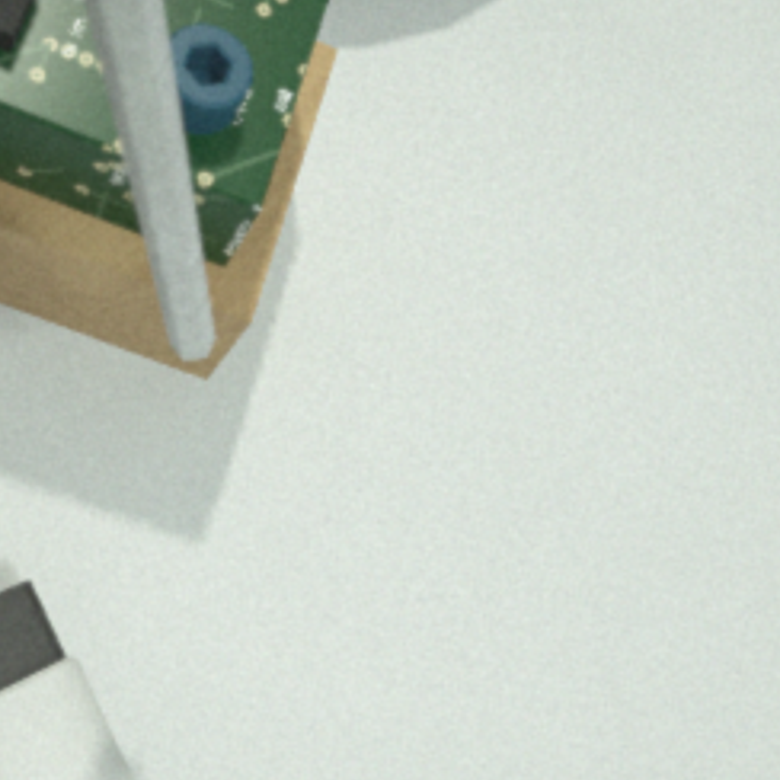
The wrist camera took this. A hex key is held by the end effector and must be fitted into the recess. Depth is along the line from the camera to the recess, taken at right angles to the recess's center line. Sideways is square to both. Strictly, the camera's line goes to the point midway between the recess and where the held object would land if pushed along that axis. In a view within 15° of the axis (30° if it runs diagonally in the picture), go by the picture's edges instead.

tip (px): (192, 342)
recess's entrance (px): (208, 63)
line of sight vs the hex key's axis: 24 deg
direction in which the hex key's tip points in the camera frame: [0.02, 0.35, 0.94]
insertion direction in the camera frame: [-0.27, 0.26, 0.93]
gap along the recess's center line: 5.1 mm
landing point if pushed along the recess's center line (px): (181, 359)
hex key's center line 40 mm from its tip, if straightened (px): (336, 128)
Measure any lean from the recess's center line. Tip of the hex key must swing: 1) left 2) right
1
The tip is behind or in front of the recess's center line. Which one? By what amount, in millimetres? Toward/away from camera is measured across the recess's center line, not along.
in front, 29.7 mm
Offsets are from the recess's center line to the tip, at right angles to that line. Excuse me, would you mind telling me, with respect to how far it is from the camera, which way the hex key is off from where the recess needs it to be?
Too near the camera
